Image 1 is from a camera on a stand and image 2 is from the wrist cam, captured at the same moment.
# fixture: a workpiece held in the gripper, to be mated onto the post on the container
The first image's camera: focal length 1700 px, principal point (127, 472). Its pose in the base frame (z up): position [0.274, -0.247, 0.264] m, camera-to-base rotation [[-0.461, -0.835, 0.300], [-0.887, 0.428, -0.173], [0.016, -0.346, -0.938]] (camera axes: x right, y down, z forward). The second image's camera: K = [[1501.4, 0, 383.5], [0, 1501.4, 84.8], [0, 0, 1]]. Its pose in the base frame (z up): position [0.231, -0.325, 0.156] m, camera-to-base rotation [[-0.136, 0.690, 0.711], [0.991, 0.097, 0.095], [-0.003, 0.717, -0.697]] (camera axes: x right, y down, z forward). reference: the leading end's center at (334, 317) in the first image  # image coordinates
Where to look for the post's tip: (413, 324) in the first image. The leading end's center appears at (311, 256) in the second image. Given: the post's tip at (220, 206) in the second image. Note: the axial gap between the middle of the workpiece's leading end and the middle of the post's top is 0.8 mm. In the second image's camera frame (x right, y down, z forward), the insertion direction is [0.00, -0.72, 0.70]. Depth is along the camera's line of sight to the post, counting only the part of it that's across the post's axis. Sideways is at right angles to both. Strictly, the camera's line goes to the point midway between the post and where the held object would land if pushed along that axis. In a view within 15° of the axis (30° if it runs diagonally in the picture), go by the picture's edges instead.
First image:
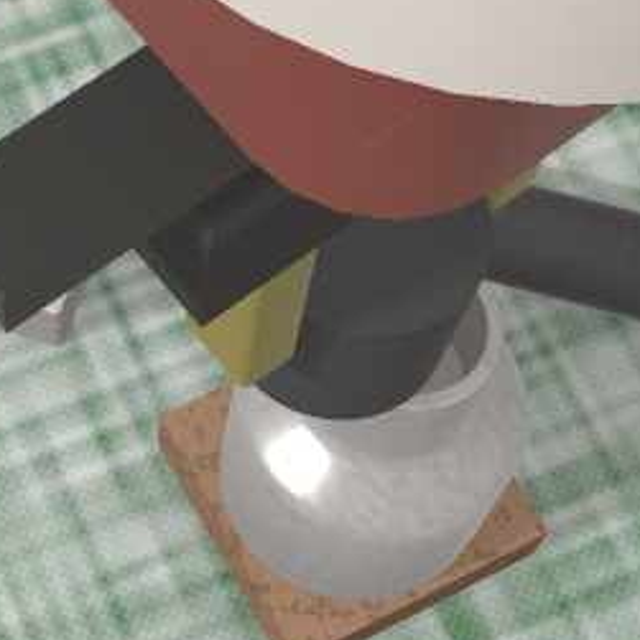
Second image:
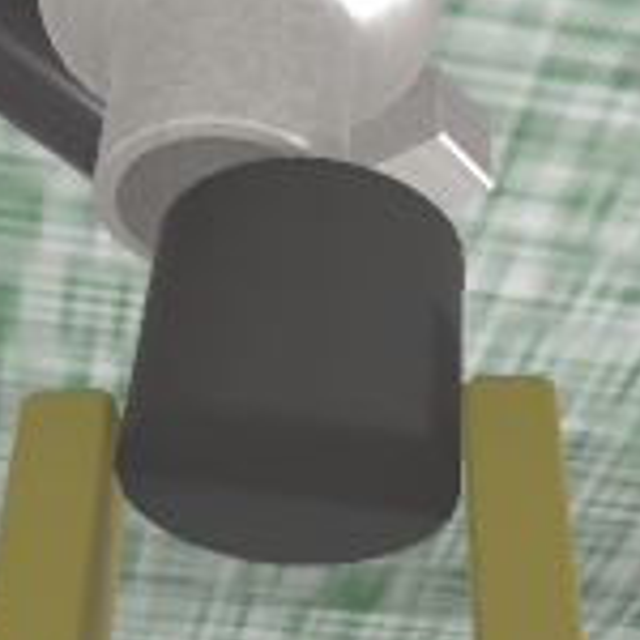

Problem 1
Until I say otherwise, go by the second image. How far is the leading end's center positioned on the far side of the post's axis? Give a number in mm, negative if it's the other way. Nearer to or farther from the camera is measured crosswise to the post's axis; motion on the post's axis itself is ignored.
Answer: 5

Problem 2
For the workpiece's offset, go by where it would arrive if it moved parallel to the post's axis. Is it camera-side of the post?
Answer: No.

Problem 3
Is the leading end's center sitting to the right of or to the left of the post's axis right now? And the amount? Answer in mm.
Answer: right, 9 mm

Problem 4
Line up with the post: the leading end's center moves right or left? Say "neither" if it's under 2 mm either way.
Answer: left
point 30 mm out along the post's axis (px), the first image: (460, 209)
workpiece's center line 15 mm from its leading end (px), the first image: (355, 260)
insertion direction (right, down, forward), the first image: [-0.02, 0.35, 0.94]
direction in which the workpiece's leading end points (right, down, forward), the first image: [-0.05, 0.37, 0.93]
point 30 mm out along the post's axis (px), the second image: (190, 505)
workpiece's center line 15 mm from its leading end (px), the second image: (296, 392)
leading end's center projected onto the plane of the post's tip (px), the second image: (311, 249)
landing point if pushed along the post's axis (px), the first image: (333, 320)

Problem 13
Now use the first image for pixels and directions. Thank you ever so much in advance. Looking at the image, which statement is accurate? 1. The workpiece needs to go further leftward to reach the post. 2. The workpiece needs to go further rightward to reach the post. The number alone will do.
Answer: 2

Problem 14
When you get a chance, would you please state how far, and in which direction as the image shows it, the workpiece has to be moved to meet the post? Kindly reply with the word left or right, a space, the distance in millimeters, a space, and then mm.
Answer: right 10 mm
